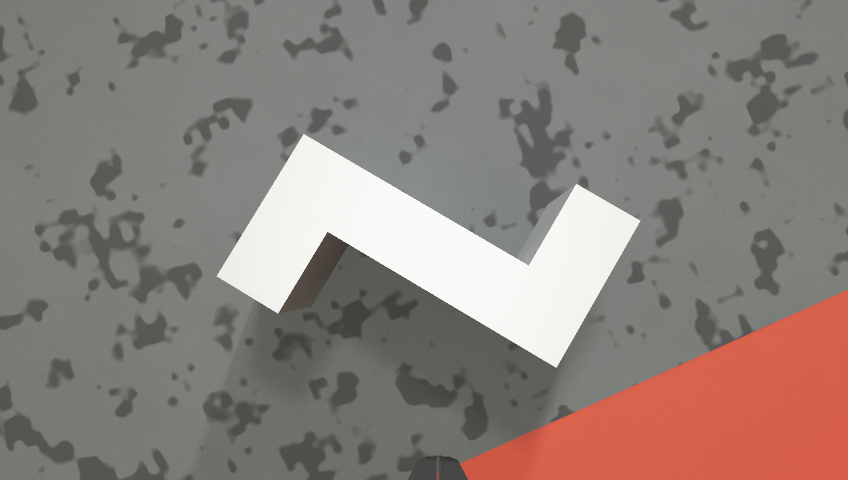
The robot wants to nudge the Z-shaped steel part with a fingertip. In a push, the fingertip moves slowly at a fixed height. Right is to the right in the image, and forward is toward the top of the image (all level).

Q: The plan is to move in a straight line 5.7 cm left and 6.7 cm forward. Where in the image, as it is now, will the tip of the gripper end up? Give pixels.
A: [203, 182]

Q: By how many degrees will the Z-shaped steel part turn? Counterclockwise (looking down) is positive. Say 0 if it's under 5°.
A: -33

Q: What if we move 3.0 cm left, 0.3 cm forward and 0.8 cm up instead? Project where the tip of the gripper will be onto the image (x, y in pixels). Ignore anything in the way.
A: [301, 458]

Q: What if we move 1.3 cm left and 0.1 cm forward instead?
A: [384, 455]

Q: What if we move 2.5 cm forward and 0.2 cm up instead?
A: [437, 356]

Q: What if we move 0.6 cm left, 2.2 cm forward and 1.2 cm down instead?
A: [414, 359]
